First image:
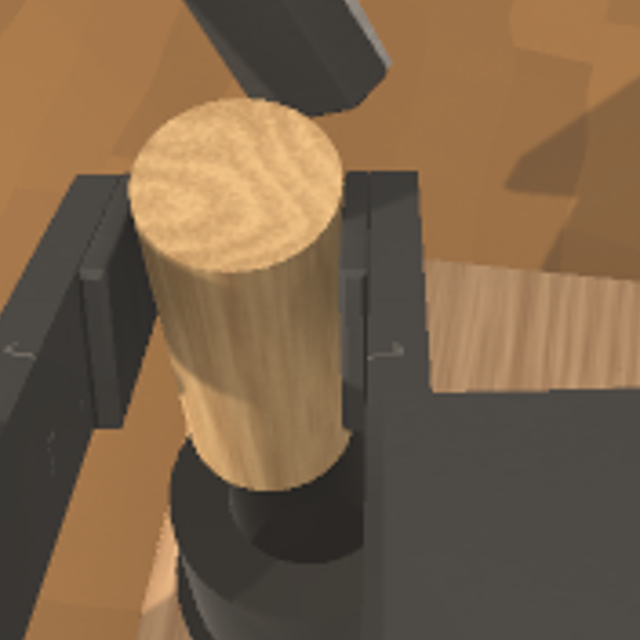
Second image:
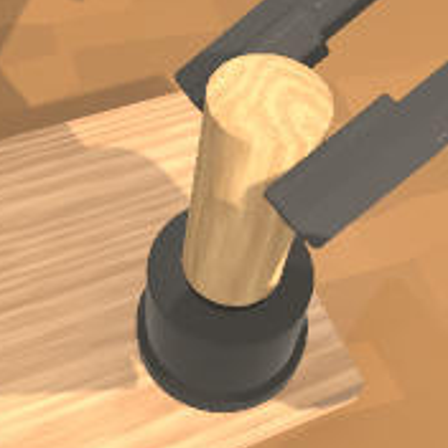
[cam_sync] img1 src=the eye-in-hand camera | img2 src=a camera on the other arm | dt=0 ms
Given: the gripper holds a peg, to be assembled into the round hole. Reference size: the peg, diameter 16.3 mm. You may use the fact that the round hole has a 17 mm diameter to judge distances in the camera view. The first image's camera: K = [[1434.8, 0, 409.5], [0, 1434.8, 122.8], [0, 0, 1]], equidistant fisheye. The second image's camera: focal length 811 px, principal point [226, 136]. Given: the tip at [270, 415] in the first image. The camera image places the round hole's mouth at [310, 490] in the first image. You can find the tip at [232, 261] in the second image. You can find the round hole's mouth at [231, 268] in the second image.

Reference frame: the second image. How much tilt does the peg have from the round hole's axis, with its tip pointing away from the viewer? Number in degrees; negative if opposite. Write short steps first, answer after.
If it were straight, the peg would be seen about 30° from end-on
It's seen about 32° from end-on
Its tail end leans 32 - 30 = 2° away from the viewer, so its tip points toward the viewer
Answer: -2
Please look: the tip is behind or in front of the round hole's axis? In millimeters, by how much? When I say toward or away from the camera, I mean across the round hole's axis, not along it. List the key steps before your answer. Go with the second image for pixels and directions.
The second image: tip at [232, 261], round hole at [231, 268]
The first image: tip at [270, 415], round hole at [310, 490]
Let g be the gap along the axis, d the offset away from the second image's camera, and s the offset to the right in the second image
s ≈ -0.1 mm
In the second image it looks 1.2 mm out along the axis: 0.49 g + 0.87 d = 1.2
In the first image it looks 7.7 mm out along the axis: 0.45 g - 0.67 d - 0.59 s = 7.7
Solving: g = 10.4 mm, d = -4.5 mm
Answer: In front, 4.5 mm
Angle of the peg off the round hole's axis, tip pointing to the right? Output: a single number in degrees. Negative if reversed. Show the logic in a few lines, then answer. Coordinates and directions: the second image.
Tip at [232, 261]
30 mm back along its center line: [259, 144]
If it were straight, that would be at [251, 150]
The difference has a component of 7.5 px to the right
At about 7.46 px/mm, that's 7.5 / 7.46 = 1.0 mm
Its tail end leans asin(1.0 / 30) = 2° that way, so its tip points to the left
Answer: -2
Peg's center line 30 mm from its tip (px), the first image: [245, 248]
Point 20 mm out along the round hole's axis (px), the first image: [298, 392]
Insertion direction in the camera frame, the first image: [0.00, 0.66, 0.75]
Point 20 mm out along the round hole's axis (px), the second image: [241, 206]
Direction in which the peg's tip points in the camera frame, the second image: [-0.12, 0.64, 0.76]
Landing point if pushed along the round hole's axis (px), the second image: [227, 290]
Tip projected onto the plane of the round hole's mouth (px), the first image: [278, 464]
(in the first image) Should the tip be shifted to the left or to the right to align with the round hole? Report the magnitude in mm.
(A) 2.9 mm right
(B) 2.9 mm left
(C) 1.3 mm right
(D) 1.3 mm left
A
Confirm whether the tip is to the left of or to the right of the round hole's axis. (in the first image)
Left
